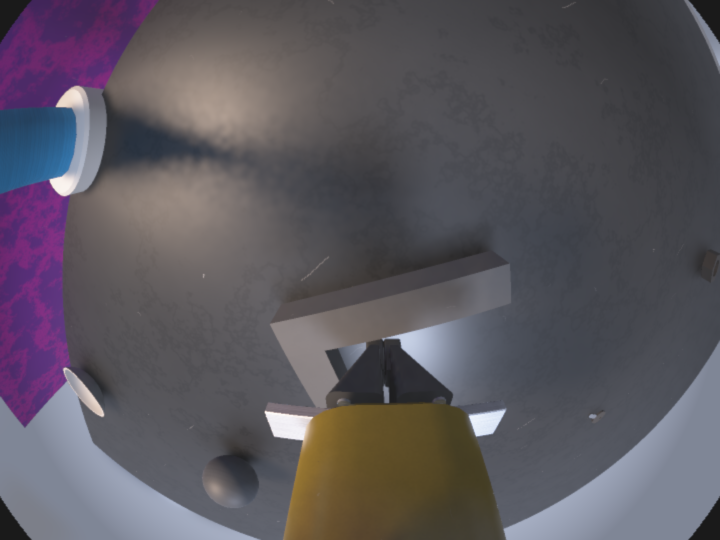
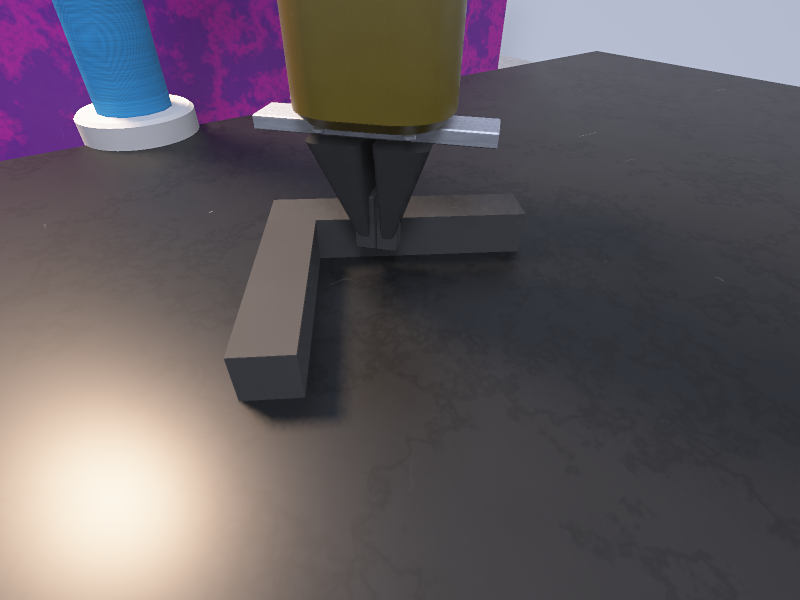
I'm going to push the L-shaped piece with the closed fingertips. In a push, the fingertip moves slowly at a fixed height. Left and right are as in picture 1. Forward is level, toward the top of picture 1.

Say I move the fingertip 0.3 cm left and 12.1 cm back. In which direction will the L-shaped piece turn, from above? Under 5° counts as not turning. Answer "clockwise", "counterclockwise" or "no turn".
no turn

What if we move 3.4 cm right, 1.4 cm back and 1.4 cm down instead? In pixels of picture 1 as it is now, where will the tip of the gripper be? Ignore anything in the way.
(432, 350)

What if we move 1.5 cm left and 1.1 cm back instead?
(356, 361)

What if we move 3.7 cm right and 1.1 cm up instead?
(451, 357)

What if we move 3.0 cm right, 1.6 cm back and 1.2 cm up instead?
(434, 379)

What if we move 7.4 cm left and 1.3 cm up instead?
(250, 354)
